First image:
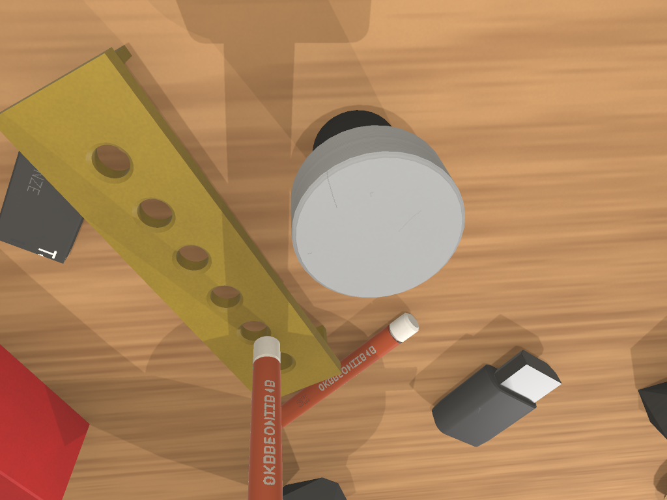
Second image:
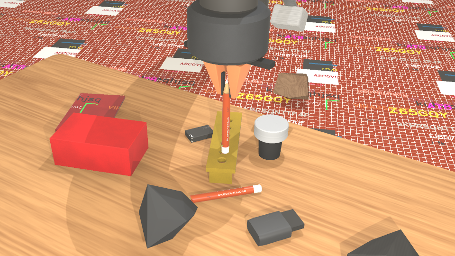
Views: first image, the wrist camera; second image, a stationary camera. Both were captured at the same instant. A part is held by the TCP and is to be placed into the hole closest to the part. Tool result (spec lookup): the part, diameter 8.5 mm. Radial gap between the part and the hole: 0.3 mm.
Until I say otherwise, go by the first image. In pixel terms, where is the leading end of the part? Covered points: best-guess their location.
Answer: (266, 342)
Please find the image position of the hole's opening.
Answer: (254, 333)
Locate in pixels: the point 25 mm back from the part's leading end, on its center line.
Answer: (266, 408)
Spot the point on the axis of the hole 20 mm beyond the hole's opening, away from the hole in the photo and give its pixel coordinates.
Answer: (250, 382)
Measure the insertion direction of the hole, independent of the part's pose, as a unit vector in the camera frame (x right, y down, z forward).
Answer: [-0.09, -0.59, 0.81]
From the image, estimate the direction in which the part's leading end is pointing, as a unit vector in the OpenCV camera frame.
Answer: [-0.10, -0.60, 0.79]
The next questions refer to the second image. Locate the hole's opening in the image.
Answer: (223, 151)
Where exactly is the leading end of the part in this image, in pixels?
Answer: (225, 152)
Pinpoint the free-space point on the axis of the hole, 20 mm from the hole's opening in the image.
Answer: (223, 136)
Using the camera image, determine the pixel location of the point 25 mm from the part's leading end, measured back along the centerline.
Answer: (225, 134)
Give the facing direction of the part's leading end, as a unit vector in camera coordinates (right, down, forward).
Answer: [-0.02, 0.83, 0.56]
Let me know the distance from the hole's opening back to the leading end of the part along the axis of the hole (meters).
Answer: 0.0021 m
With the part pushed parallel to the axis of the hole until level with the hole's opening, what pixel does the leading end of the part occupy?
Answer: (225, 153)
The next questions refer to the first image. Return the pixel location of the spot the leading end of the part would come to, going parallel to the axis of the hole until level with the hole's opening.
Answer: (267, 338)
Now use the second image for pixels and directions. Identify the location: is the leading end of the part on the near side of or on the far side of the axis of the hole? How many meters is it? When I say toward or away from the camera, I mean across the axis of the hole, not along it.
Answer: Near side, 0.0043 m
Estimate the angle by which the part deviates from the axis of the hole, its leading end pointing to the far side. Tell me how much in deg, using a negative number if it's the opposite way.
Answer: 1
